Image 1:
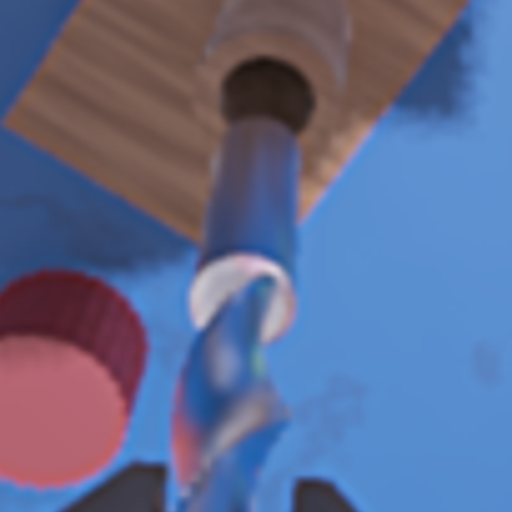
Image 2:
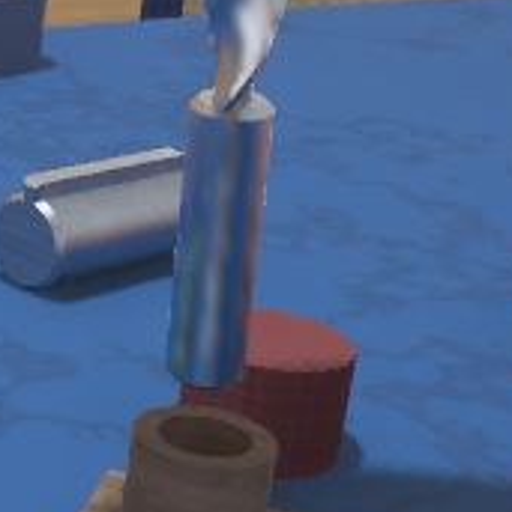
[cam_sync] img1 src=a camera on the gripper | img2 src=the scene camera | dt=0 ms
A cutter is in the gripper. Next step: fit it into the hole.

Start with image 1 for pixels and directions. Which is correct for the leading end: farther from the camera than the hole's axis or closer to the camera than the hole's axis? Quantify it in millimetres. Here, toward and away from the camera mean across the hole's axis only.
farther, 3.6 mm

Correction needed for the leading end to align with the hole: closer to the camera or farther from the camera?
closer

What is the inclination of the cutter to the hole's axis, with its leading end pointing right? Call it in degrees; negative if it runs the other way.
-3

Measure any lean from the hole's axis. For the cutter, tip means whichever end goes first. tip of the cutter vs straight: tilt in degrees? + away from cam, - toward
+4°
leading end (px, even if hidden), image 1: (258, 153)
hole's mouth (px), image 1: (266, 101)
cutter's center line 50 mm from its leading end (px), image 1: (233, 397)
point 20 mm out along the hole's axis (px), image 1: (246, 180)
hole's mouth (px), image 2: (205, 435)
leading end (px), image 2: (204, 375)
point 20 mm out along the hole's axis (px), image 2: (228, 282)
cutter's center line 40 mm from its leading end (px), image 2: (236, 63)
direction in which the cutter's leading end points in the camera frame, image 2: [-0.04, 0.92, 0.38]
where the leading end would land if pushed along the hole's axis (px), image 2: (196, 422)
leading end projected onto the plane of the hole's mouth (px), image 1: (264, 129)

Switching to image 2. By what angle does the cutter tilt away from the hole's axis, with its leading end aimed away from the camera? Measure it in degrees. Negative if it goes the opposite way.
5

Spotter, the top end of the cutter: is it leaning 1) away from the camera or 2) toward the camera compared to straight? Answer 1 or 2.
2

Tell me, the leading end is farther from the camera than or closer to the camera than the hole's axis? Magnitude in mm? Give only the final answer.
farther, 3.4 mm

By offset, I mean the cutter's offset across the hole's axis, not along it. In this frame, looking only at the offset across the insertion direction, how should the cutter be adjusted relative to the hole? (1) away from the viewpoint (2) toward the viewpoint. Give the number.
2
